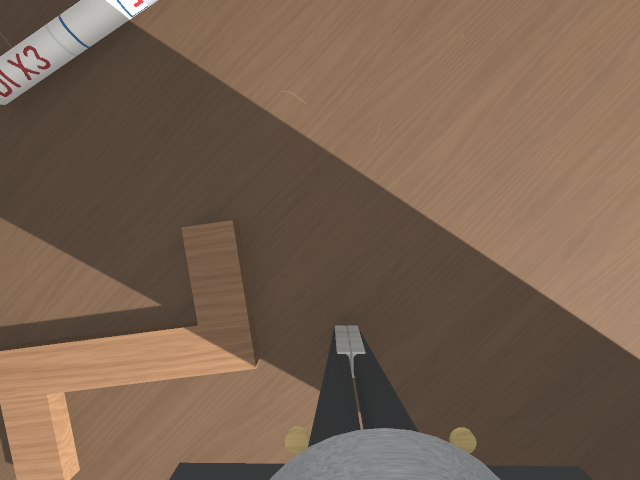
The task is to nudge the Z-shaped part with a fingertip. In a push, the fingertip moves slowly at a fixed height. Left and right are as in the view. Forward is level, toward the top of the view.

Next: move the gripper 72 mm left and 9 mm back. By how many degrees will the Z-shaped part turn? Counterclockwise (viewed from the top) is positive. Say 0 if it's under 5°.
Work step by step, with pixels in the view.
The push goes from (346, 335) to (223, 348).
In the view, it goes mostly left.
The center of mass is at (127, 356).
The push's line passes through the center of mass.
Pushing left, through the center of mass, slides it with almost no turn.
Answer: 0

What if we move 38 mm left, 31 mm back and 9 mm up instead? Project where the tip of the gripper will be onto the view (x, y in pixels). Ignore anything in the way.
(279, 395)

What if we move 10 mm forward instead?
(346, 318)

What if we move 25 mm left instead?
(303, 334)
